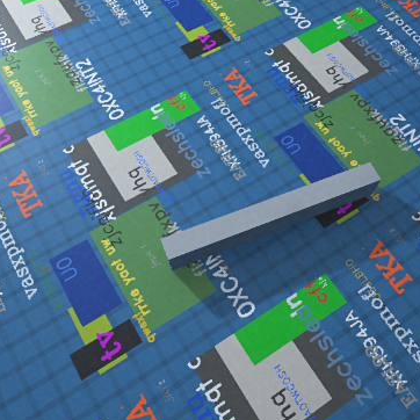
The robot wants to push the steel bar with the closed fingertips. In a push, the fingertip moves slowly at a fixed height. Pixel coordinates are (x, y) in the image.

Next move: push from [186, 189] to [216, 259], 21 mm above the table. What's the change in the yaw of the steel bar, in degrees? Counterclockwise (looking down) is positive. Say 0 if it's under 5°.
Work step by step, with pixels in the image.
In the image, it goes mostly down.
The center of mass is at [273, 215]. Projected to the push's height, it's at [274, 211].
The push's line passes left of the center of mass.
Pushing down, left of the center of mass, turns it counterclockwise.
Answer: 21
